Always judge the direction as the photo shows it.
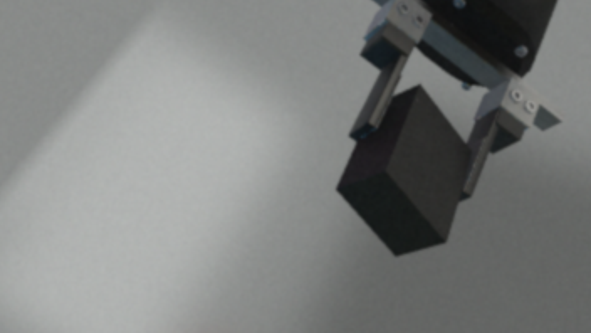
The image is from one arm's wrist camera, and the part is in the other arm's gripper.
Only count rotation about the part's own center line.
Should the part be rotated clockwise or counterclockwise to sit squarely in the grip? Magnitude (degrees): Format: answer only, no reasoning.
Counterclockwise, 16 deg
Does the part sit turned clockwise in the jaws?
Yes
